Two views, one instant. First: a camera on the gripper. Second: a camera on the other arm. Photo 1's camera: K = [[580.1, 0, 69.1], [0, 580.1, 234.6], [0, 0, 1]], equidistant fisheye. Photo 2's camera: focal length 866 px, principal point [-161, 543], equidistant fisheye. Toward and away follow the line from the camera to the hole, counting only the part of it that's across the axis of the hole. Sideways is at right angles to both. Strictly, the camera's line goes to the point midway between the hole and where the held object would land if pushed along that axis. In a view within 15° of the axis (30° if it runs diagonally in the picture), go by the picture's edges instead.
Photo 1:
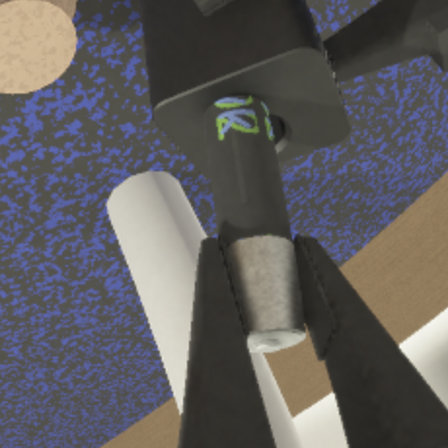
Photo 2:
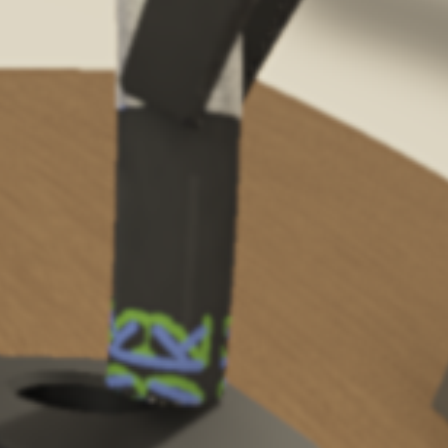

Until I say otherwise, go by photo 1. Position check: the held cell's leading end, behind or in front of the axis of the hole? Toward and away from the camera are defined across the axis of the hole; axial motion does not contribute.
In front
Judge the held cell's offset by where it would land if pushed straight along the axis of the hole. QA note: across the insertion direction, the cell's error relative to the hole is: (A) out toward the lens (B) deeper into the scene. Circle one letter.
A
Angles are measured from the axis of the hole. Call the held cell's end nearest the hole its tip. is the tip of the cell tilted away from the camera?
no
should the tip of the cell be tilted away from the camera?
yes
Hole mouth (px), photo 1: [253, 138]
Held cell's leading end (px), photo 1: [235, 115]
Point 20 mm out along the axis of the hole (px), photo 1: [268, 213]
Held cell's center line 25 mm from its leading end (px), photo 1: [252, 217]
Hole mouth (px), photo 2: [82, 390]
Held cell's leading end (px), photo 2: [164, 389]
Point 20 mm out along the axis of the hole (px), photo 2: [94, 216]
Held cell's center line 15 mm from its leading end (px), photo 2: [173, 263]
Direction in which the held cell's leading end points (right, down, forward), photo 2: [0.02, 0.91, 0.41]
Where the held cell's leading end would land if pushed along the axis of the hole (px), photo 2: [164, 392]
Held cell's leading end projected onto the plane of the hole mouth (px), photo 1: [235, 114]
